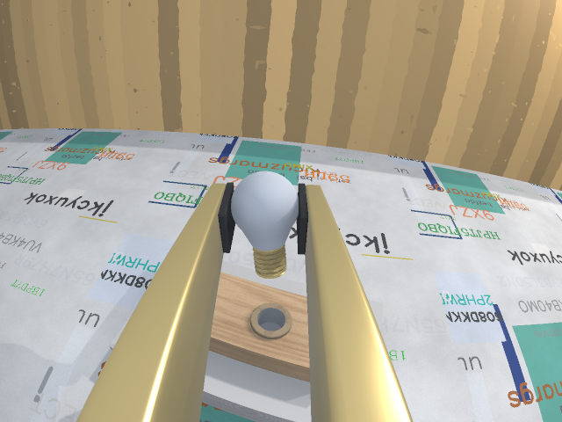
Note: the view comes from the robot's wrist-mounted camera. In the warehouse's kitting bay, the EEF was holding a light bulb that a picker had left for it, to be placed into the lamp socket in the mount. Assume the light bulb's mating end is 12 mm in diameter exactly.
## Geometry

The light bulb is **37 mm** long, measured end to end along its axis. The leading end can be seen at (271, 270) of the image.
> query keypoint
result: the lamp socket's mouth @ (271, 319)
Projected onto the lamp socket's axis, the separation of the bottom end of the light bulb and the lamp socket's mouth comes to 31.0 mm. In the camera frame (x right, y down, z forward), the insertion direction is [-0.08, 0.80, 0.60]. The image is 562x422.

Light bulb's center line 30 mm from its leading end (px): (264, 194)
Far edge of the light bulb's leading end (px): (272, 261)
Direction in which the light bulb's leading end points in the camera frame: [0.06, 0.92, 0.40]
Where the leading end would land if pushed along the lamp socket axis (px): (267, 317)
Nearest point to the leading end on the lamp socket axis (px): (276, 272)

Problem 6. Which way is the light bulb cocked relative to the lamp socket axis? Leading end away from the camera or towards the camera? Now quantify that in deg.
Towards, 13 degrees

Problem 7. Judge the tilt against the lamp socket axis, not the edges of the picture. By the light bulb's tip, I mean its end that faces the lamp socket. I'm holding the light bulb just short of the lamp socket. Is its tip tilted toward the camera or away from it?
Toward the camera.

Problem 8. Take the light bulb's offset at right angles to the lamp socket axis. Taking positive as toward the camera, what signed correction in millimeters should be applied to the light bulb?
+0.9 mm

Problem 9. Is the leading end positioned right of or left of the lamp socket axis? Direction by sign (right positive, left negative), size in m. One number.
-0.0019

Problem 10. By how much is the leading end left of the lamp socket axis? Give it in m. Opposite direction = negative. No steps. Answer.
0.0019

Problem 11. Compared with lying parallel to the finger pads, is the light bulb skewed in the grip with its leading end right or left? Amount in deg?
Right, 5 degrees

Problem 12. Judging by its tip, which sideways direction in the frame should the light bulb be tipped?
Left
